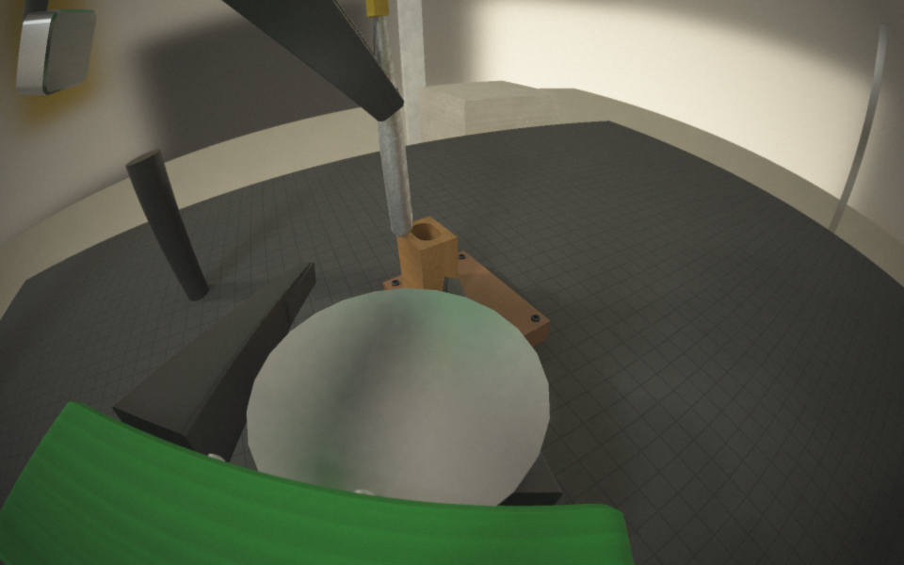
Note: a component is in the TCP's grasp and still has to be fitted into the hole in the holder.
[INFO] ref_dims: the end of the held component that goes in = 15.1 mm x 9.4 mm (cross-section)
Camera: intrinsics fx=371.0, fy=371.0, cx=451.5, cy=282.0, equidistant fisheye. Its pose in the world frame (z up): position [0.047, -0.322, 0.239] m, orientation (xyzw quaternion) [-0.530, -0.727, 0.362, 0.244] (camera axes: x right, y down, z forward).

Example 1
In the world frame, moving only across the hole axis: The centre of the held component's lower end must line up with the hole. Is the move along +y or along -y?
+y
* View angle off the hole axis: 60°

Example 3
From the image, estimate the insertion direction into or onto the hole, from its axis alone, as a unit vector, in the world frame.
[0.00, 0.00, -1.00]

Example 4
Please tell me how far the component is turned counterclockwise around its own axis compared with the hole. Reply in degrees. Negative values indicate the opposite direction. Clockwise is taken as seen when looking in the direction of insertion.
-33

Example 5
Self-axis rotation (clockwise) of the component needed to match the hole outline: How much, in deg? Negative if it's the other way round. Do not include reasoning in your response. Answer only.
-33
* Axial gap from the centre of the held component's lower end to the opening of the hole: 4.7 mm

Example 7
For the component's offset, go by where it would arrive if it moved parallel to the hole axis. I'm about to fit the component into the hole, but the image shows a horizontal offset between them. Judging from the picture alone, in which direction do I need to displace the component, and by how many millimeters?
Right, 10.5 mm.

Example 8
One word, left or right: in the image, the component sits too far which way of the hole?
left

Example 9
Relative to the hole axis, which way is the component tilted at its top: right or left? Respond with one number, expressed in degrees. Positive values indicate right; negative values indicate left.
-1

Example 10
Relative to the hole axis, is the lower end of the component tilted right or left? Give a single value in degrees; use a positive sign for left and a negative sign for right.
-1

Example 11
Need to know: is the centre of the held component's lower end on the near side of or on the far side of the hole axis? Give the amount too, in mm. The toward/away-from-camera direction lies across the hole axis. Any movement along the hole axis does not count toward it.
Near side, 6.8 mm

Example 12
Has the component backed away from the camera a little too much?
No
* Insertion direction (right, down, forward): [0.03, 0.79, 0.62]

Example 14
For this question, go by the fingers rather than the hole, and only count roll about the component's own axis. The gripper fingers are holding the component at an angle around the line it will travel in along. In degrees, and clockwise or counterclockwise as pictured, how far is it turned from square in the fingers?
13 degrees, clockwise

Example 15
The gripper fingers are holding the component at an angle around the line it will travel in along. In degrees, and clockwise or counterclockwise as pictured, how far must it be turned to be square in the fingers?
13 degrees, counterclockwise
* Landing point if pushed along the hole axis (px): (404, 240)
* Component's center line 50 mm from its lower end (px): (390, 129)

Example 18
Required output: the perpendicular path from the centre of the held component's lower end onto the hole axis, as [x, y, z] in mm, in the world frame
[-10.8, 6.4, 0.0]
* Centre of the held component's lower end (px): (403, 232)

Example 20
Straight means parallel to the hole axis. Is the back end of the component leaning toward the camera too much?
Yes
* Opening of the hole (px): (425, 231)
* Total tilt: 4°
